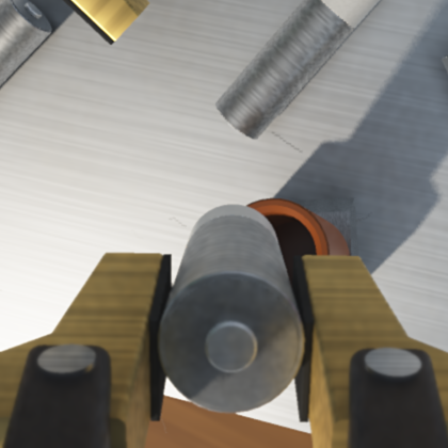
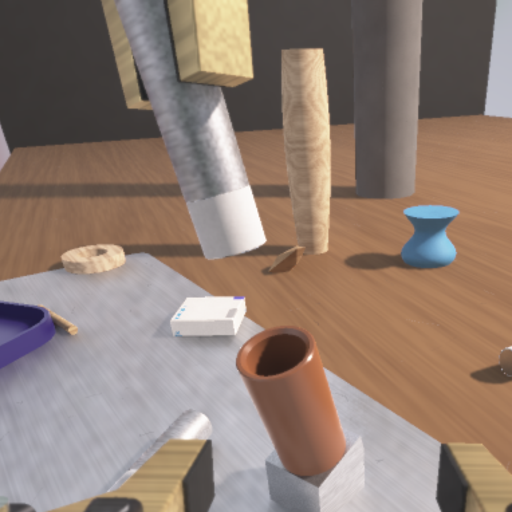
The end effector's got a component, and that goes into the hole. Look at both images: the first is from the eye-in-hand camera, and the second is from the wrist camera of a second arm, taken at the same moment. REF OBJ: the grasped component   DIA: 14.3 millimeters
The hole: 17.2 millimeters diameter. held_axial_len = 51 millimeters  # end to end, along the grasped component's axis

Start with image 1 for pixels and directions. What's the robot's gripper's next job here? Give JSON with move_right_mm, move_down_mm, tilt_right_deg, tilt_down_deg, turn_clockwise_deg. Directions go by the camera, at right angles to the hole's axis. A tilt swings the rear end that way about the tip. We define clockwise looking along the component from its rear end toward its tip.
{"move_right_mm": 0.5, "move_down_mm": 0.1, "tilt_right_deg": -13, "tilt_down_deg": -13, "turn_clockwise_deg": 0}
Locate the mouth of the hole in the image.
(272, 255)
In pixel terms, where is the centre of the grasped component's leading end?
(232, 248)
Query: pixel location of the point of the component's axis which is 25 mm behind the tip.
(232, 284)
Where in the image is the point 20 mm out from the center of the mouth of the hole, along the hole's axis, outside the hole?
(250, 251)
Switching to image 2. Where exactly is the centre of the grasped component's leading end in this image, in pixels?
(236, 250)
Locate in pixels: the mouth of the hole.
(274, 351)
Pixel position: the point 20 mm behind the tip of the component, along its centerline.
(205, 155)
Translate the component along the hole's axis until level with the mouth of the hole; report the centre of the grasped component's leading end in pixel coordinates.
(275, 351)
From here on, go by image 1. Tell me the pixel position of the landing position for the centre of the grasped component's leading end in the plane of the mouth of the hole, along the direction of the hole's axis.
(269, 254)
